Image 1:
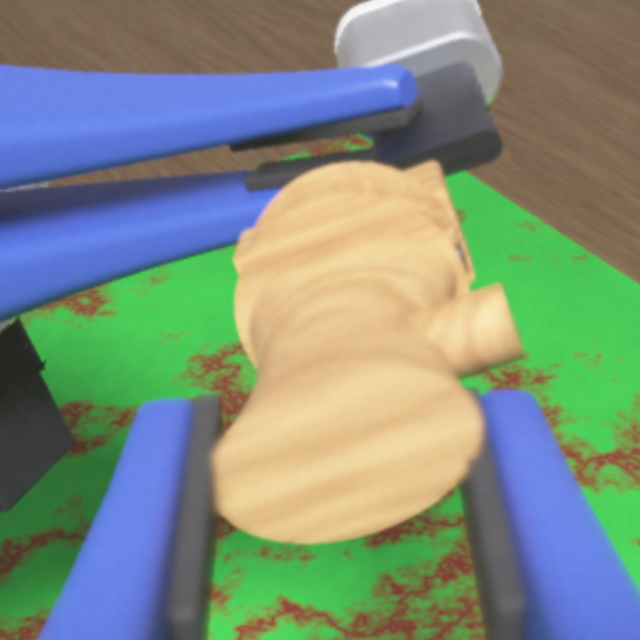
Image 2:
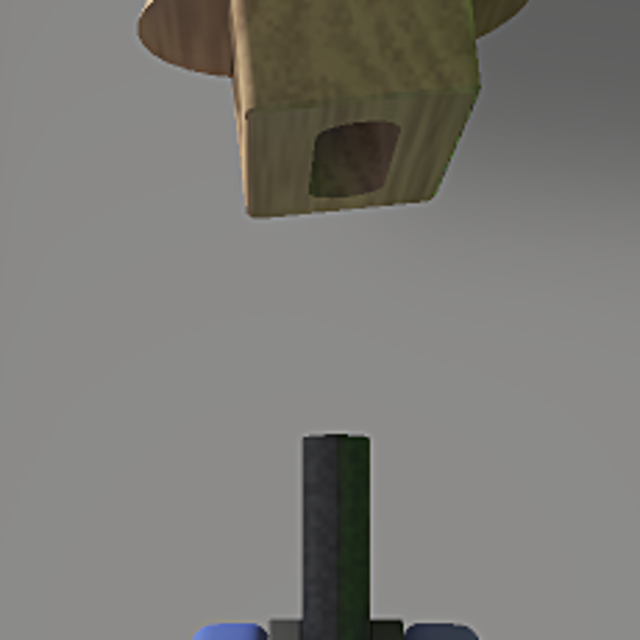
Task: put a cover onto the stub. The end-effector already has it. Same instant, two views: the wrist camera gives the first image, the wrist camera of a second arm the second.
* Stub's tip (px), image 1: (439, 162)
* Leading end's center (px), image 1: (355, 245)
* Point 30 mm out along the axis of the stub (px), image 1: (462, 257)
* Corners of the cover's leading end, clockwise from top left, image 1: (238, 232), (437, 158), (472, 258), (278, 327)
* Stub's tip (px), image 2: (335, 448)
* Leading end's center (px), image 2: (352, 162)
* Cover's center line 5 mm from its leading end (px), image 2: (342, 76)
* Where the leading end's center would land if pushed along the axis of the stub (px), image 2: (351, 427)
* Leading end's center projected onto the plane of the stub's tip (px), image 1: (352, 198)
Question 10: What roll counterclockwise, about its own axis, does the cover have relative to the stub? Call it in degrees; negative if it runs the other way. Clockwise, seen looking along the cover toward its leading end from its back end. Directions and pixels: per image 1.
2
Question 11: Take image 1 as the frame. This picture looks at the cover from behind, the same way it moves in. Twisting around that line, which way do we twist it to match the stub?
Clockwise.
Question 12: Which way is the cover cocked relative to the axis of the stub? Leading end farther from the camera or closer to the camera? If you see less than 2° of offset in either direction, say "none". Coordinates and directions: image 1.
Farther
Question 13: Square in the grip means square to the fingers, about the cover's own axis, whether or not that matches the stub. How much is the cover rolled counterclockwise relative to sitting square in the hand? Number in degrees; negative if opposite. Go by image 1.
20
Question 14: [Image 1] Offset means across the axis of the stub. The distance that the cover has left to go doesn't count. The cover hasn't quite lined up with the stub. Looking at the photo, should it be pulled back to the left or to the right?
It should be pulled back to the right.
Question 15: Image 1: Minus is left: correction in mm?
11.3 mm
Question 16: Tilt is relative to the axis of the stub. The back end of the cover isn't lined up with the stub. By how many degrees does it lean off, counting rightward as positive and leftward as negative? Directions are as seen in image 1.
-2°
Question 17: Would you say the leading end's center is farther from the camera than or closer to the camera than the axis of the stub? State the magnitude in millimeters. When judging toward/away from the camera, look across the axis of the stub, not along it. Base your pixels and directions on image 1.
Farther, 2.7 mm
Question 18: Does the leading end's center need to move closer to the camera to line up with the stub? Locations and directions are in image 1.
Yes
